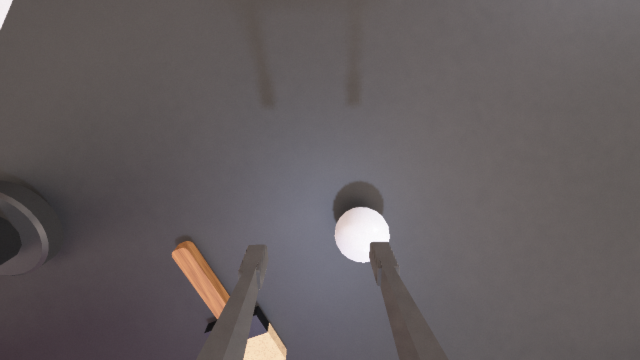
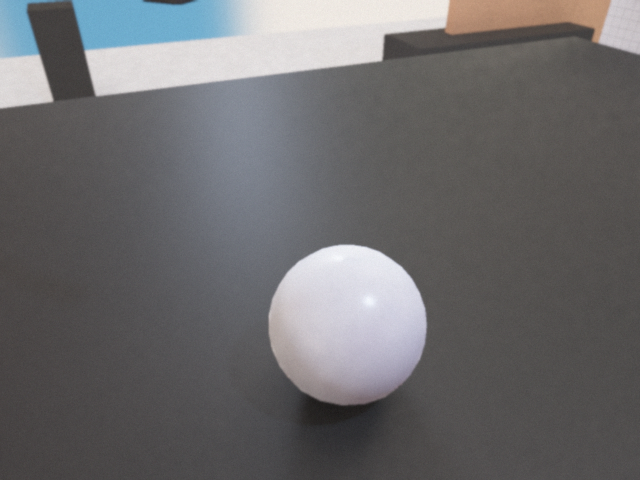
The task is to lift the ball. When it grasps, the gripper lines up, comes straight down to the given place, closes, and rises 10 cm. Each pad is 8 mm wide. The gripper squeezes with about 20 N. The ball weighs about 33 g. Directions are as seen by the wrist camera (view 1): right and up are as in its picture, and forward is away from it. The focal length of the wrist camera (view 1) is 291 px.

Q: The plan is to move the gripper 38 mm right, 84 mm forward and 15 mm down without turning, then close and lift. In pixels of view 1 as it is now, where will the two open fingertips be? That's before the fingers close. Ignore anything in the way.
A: [331, 245] and [397, 243]

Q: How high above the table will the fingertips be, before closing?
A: 39 mm

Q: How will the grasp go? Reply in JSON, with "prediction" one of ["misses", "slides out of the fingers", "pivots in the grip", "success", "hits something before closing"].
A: {"prediction": "slides out of the fingers"}

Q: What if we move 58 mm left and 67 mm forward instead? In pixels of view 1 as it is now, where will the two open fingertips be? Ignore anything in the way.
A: [208, 231] and [280, 229]

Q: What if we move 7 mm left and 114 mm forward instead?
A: [282, 222] and [341, 220]
